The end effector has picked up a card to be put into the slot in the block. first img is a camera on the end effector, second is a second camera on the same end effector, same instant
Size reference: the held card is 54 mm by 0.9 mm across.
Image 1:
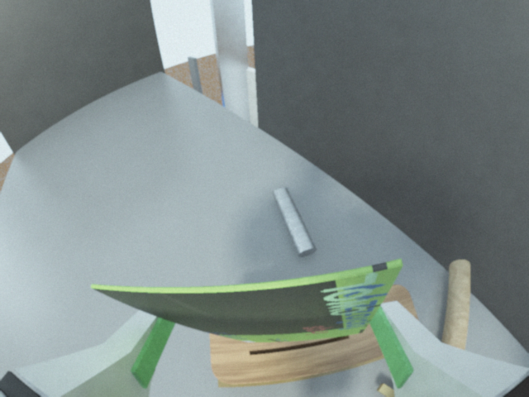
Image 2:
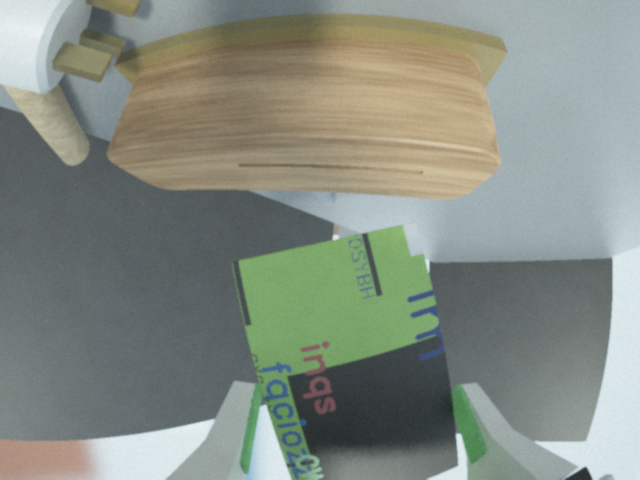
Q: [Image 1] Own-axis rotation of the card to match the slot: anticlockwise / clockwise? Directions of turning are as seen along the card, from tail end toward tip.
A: Anticlockwise
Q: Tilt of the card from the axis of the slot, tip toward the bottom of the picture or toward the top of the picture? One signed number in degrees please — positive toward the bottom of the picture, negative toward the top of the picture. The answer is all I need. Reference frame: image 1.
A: -1
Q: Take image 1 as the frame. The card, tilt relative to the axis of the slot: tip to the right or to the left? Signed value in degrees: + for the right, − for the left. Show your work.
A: Tip at (303, 339)
50 mm back along its center line: (270, 327)
If it were straight, that would be at (326, 318)
The difference has a component of 55.8 px to the left
At about 3.77 px/mm, that's 55.8 / 3.77 = 14.8 mm
Its tail end leans asin(14.8 / 50) = 17° that way, so its tip points to the right
Final answer: 17
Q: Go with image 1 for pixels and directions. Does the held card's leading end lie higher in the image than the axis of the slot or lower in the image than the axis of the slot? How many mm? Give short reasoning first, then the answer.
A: Tip at (303, 339), slot at (300, 346)
Gap along the axis ≈ 21.7 mm
Pushed straight in, it lands at (298, 343)
Its miss has a component of 2.9 px toward the top of the picture
Scale that way ≈ 1.72 px/mm
Offset = 2.9 / 1.72 = 1.7 mm
Final answer: 1.7 mm higher
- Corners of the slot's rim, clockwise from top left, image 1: (249, 350), (348, 334), (349, 338), (249, 355)
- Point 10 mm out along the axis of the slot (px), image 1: (303, 345)
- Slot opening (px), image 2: (328, 166)
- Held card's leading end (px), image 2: (326, 241)
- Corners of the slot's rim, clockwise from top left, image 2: (236, 163), (423, 171), (421, 174), (239, 167)
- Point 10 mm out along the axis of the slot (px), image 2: (325, 199)
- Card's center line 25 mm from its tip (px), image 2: (346, 329)
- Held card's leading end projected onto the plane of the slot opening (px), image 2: (331, 169)
